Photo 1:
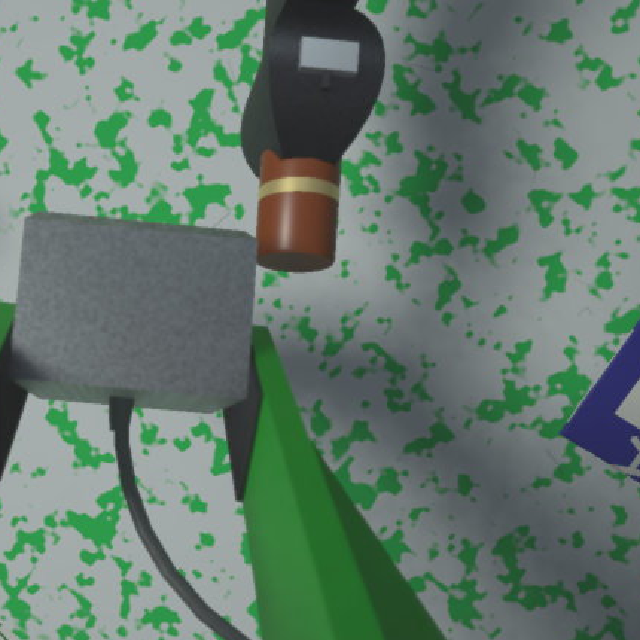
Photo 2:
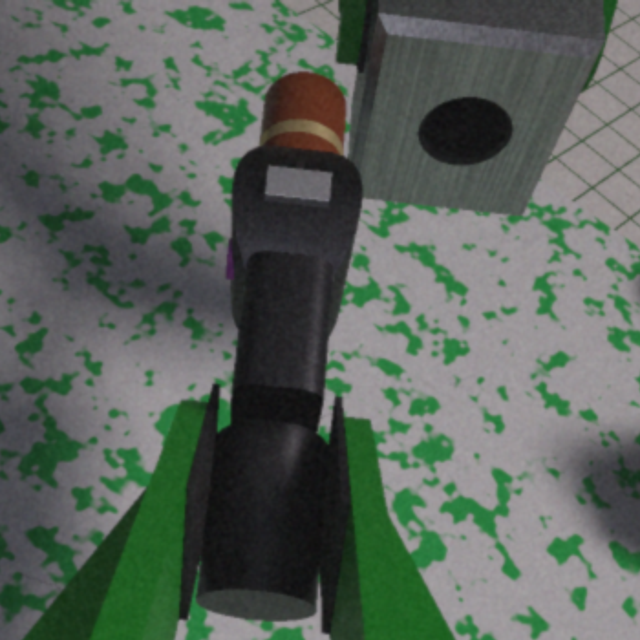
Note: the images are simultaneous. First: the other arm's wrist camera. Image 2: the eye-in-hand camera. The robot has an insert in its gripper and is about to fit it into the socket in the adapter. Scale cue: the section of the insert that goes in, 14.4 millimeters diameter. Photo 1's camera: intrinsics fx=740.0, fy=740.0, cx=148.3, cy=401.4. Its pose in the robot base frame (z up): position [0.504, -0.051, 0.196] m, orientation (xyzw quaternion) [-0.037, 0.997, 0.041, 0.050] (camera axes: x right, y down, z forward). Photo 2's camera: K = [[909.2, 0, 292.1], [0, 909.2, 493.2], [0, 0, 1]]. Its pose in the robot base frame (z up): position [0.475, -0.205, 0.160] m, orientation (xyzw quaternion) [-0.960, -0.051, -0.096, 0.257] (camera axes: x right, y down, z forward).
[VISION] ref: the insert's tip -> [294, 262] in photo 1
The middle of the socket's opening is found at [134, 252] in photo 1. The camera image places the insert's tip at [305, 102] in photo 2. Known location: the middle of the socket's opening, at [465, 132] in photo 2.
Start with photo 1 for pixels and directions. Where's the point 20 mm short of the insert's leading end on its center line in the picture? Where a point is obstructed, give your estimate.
[301, 155]
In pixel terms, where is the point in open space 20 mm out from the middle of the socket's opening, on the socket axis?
[144, 146]
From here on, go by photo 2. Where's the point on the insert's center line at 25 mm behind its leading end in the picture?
[294, 220]
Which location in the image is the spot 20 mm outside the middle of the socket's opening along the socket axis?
[463, 225]
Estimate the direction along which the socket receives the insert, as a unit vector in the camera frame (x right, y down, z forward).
[0.08, -0.93, 0.36]
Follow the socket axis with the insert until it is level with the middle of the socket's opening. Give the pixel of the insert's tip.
[305, 102]
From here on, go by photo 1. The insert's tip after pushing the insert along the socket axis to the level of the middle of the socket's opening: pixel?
[293, 263]
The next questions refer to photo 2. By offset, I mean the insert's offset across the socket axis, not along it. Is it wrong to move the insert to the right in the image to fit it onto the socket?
No
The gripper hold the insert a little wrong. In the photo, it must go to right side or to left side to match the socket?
Right side
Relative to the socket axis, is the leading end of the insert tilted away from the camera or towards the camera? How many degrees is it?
0°
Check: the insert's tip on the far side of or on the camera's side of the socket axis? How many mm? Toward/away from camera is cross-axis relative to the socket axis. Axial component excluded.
6 mm to the camera's side
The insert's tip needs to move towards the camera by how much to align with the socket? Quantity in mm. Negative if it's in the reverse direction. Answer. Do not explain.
-6
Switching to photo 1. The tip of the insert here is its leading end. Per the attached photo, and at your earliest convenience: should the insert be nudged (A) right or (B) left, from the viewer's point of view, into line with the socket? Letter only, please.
B
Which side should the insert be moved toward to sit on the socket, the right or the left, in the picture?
left
